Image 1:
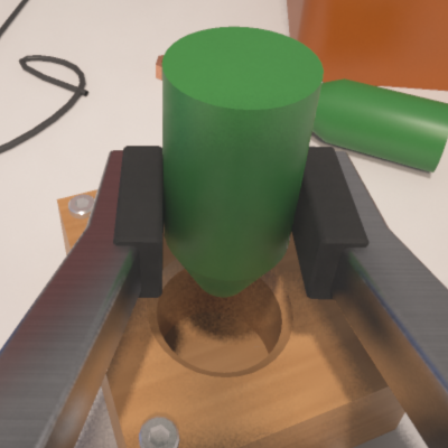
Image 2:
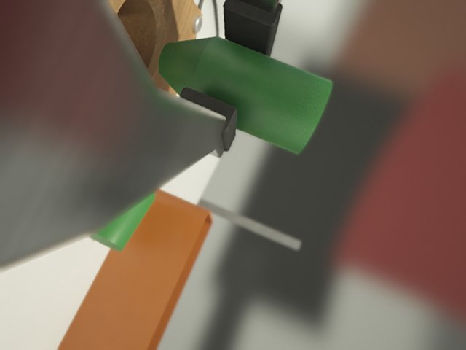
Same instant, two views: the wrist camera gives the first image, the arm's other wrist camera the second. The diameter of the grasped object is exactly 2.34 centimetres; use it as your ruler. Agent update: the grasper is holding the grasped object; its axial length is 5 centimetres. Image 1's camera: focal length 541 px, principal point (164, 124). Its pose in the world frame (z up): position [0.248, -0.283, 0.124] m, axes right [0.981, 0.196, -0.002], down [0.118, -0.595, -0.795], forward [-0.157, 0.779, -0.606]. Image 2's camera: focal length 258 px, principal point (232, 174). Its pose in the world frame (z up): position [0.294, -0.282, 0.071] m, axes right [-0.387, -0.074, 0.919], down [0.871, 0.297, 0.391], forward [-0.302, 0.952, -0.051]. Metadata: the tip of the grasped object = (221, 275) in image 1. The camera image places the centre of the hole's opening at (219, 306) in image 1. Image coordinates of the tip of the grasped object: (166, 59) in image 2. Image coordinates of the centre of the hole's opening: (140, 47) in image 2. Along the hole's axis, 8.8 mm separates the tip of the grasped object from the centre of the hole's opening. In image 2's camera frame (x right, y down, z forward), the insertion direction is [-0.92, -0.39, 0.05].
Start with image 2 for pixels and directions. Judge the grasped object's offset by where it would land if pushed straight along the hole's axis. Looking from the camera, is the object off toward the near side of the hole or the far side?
Far side
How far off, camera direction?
1.2 mm too far from the camera.
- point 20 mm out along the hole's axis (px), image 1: (225, 243)
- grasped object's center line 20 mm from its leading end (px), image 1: (228, 205)
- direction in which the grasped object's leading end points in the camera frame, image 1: [0.00, 0.80, 0.61]
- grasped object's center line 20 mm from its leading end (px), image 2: (224, 83)
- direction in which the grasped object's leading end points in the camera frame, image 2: [-0.92, -0.39, 0.05]
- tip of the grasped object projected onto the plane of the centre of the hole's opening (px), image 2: (141, 49)
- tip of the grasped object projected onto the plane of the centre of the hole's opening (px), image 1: (218, 301)
